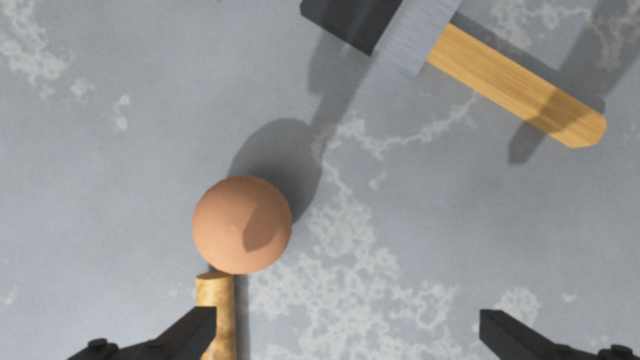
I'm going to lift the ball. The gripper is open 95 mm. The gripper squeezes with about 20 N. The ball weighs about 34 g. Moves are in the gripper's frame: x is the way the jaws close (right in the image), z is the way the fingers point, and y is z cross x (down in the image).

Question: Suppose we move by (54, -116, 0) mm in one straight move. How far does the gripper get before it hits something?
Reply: All the way

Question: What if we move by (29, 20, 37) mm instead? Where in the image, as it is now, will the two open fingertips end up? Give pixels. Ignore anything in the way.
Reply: (302, 336) and (510, 339)

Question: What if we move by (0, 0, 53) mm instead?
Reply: (245, 282) and (435, 285)
